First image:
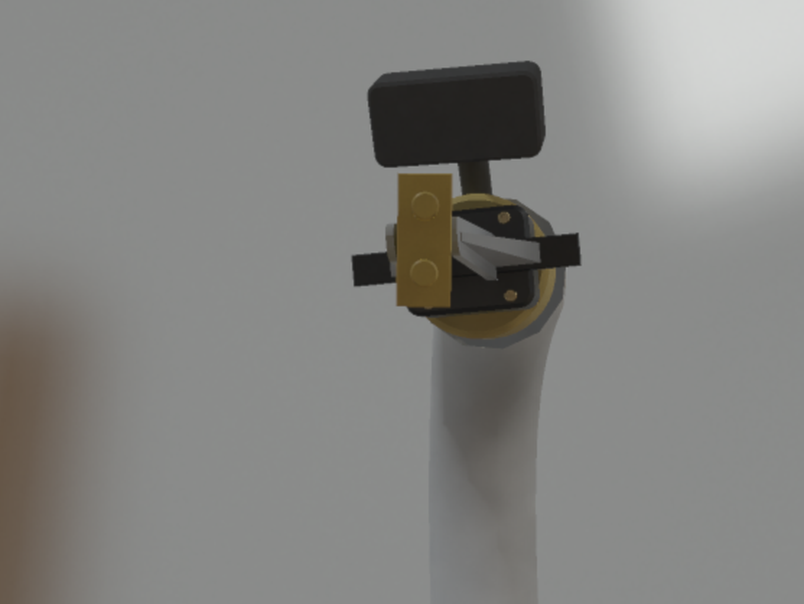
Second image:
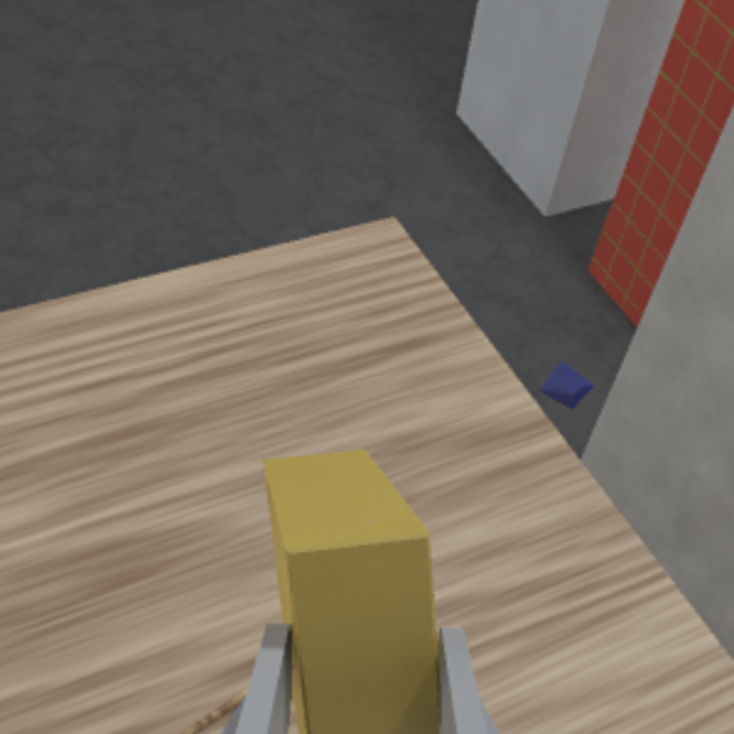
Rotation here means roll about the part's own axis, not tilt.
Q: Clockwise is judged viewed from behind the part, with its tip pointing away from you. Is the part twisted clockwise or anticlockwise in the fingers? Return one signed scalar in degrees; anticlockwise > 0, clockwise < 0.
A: 6
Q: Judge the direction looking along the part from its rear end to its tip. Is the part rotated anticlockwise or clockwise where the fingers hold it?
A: Anticlockwise
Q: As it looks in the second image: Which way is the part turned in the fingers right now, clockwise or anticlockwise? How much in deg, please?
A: Anticlockwise, 6 deg
